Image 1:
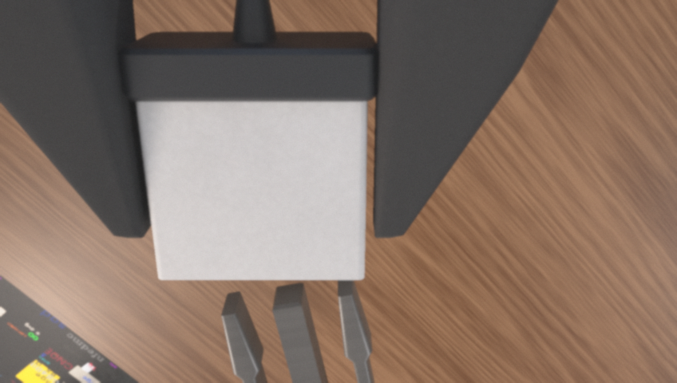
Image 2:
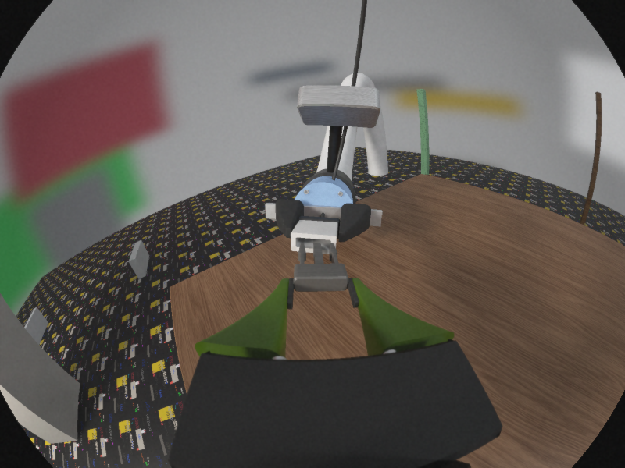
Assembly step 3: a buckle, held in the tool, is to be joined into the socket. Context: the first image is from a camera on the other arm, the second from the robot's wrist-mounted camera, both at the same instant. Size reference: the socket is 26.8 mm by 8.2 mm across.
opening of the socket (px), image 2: (313,243)
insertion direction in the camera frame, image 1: [0.00, -0.92, -0.38]
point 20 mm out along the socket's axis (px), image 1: (270,352)
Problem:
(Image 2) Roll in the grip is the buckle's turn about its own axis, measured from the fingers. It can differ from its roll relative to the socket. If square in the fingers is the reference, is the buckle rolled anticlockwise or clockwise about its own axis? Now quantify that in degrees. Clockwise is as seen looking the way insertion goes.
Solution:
0°
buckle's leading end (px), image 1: (287,294)
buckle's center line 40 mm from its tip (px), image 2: (320,280)
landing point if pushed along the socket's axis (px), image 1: (286,259)
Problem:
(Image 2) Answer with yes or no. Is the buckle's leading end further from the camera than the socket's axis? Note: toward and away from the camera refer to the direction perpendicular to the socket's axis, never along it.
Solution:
no
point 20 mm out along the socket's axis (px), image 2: (308,256)
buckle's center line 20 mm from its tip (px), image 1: (310,381)
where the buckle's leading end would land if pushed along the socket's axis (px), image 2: (318,243)
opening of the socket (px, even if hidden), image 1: (265,257)
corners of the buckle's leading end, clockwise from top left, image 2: (300,242), (333,242), (332,251), (300,251)
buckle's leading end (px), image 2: (316,247)
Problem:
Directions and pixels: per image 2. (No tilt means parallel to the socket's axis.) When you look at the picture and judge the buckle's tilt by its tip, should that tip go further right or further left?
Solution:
The tip should go further right.
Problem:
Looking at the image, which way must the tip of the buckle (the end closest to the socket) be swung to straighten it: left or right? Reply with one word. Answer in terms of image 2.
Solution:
right
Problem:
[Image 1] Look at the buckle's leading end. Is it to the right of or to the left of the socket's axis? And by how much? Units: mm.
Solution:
right, 3.6 mm
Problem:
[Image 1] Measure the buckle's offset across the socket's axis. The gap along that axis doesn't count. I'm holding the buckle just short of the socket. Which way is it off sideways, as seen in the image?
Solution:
Right.
